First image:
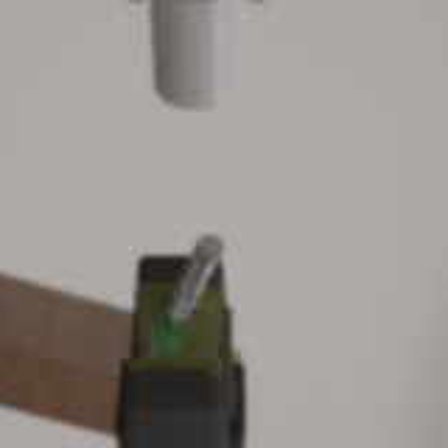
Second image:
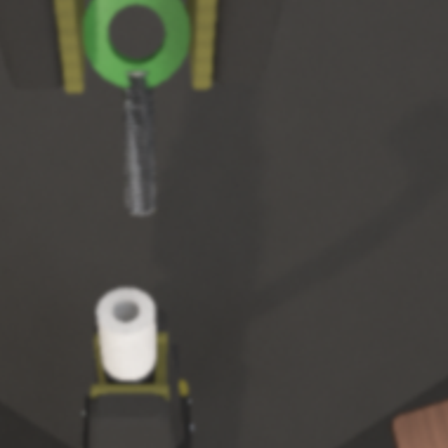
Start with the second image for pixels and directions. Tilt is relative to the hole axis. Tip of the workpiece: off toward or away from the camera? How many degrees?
Toward, 17°
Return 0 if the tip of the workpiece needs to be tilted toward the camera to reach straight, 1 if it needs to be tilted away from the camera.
1
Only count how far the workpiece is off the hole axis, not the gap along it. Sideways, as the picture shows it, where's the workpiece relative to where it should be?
Too far right
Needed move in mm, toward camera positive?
-2.3 mm
